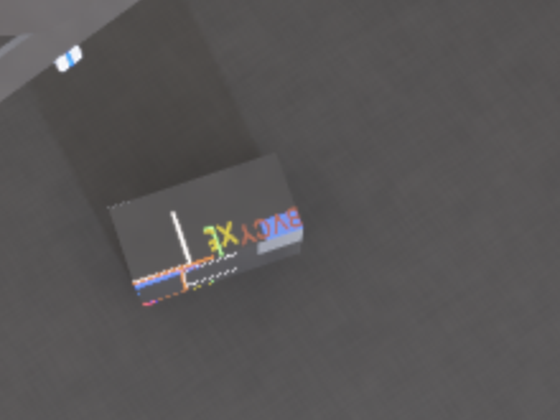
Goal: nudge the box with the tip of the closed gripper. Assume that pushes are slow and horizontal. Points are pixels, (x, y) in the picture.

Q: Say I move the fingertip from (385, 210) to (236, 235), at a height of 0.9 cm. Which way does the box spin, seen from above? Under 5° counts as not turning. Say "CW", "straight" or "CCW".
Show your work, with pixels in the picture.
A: In the picture, it goes mostly left.
The center of mass is at (207, 231). Projected to the push's height, it's at (208, 239).
The push's line passes through the center of mass.
Pushing left, through the center of mass, slides it with almost no turn.
Answer: straight
